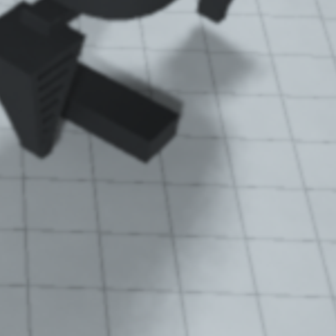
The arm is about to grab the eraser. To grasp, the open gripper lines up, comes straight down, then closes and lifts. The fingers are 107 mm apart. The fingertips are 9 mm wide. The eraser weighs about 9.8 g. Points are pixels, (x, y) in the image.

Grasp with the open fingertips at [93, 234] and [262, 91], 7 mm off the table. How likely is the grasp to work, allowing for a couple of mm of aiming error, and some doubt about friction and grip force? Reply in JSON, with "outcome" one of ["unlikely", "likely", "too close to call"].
{"outcome": "unlikely"}
